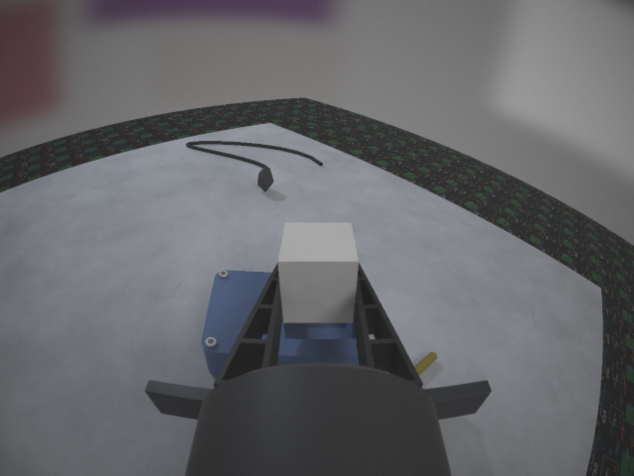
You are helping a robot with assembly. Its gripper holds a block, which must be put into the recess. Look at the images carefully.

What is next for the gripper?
Tilt the block's top 8° to the right and 3° nearer to the camera, pivoting on its lower end. Turn it 6° anticlockwise, as seen from its top. Shift the block 3.4 mm further from the camera. Then slide it straight in.
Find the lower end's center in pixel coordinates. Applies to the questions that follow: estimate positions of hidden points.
[318, 300]
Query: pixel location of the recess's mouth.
[318, 311]
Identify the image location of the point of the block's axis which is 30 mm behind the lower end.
[318, 255]
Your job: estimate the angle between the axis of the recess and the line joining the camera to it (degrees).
42°
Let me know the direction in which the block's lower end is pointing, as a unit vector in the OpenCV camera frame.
[0.00, 0.86, 0.50]
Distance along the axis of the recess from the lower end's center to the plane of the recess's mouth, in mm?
12.6 mm
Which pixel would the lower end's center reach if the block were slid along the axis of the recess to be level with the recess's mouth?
[315, 314]
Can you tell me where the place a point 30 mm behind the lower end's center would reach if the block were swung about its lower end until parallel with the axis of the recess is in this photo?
[326, 258]
